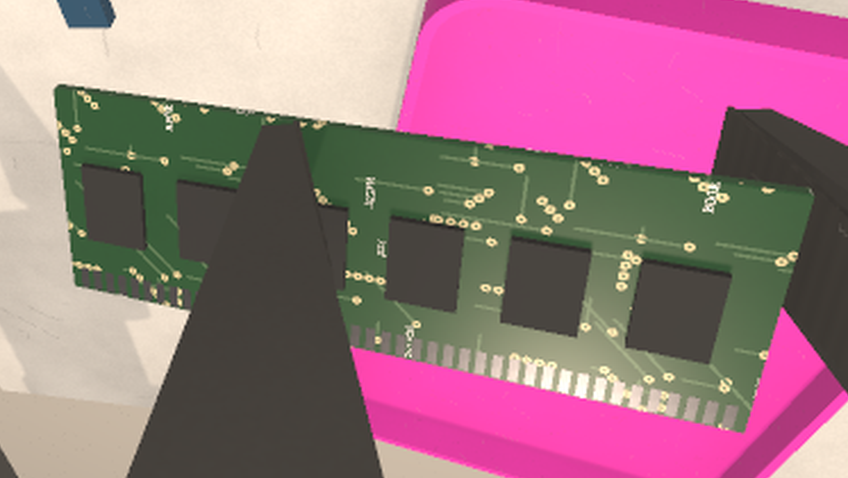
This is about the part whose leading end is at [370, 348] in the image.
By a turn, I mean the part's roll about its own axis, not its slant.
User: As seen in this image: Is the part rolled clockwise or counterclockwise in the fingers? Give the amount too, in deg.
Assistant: Clockwise, 21°
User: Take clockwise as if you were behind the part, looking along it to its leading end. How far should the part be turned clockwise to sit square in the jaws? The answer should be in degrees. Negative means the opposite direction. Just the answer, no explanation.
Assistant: -21
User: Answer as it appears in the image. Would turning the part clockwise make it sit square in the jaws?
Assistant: No
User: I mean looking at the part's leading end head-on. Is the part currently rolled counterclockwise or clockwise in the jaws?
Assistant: Counterclockwise
